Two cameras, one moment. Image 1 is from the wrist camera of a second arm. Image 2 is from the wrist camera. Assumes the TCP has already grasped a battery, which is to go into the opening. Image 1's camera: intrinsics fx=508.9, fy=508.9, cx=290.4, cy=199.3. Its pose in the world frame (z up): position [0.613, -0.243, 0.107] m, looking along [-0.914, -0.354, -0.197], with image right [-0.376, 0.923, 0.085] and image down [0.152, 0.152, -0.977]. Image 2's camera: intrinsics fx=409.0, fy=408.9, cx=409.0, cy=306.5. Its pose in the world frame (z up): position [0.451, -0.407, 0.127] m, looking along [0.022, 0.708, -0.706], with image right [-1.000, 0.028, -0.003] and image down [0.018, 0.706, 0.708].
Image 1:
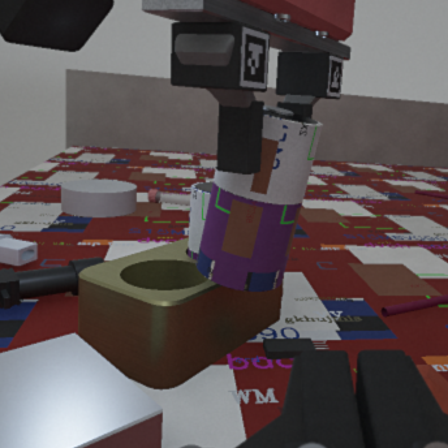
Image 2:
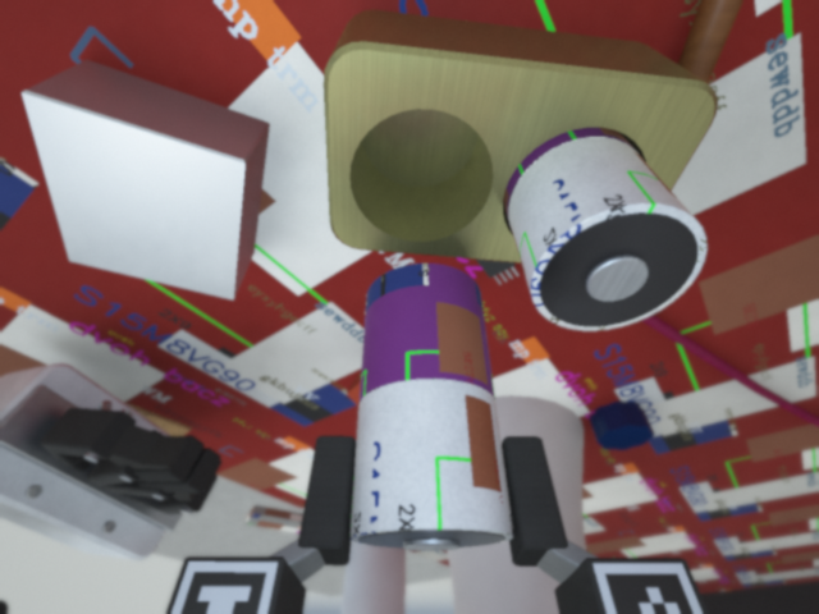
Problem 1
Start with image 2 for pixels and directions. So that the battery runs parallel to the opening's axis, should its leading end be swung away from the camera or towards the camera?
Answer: away

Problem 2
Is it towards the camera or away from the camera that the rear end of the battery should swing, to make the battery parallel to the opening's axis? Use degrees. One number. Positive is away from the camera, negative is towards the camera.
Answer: -9

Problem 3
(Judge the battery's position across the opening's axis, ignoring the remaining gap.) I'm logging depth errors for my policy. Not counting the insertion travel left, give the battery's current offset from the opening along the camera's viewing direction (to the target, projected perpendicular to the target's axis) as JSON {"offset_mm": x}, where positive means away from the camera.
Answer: {"offset_mm": 32.7}

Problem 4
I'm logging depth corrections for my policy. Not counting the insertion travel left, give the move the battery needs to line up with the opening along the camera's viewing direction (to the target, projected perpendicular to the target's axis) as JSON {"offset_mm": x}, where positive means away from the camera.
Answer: {"offset_mm": -32.7}

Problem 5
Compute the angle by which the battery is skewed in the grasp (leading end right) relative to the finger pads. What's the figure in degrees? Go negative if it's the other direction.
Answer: -1
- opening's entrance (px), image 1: (165,273)
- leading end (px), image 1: (239,271)
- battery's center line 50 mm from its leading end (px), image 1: (269,143)
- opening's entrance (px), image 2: (421,183)
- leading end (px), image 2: (423,300)
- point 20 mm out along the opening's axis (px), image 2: (423,229)
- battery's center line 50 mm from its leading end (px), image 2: (429,483)
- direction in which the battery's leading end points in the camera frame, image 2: [-0.01, -0.81, 0.58]
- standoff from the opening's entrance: 7.8 mm
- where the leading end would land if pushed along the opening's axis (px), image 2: (422,282)
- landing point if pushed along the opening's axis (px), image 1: (238,291)

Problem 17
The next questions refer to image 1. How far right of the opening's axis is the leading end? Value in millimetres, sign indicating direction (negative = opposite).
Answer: 28.2

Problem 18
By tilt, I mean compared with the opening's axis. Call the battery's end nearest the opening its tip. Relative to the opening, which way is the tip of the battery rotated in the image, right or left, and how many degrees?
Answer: Left, 8 degrees
